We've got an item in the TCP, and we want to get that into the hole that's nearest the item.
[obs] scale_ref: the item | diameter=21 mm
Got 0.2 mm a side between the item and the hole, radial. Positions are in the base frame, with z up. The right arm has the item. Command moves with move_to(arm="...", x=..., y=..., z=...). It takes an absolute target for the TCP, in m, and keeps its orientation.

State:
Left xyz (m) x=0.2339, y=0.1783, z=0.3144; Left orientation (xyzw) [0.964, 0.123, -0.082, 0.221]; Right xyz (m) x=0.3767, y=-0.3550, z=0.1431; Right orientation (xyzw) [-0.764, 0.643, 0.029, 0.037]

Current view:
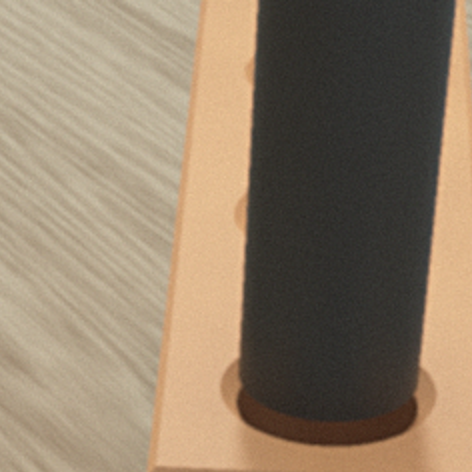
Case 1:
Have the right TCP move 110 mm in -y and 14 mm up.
move_to(arm="right", x=0.3767, y=-0.4650, z=0.1571)
